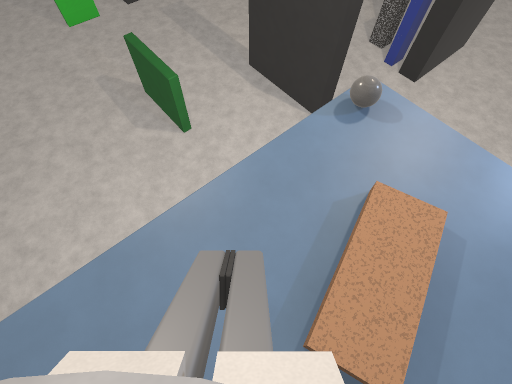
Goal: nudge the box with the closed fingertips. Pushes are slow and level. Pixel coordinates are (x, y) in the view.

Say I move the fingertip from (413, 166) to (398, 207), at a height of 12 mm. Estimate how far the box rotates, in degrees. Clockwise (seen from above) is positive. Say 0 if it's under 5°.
0
